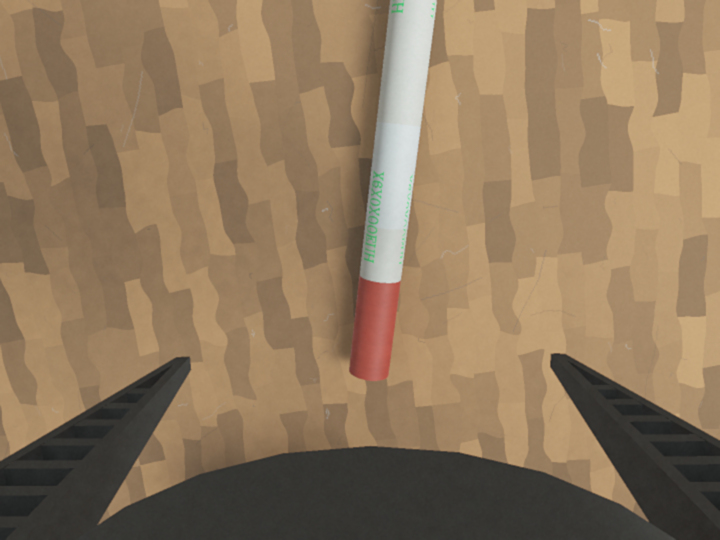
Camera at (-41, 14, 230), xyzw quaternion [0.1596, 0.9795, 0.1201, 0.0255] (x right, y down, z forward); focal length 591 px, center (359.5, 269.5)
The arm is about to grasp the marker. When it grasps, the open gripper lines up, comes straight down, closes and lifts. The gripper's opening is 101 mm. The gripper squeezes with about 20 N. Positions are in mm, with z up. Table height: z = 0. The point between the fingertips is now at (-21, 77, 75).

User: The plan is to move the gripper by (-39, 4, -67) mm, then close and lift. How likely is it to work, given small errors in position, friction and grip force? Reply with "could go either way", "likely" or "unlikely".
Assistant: could go either way

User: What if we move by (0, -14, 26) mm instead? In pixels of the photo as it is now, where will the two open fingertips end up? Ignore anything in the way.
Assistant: (135, 352) and (568, 348)

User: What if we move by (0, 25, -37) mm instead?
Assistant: (247, 382) and (535, 380)

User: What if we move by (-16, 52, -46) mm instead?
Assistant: (319, 424) and (591, 422)

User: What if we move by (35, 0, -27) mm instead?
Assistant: (116, 361) and (421, 358)
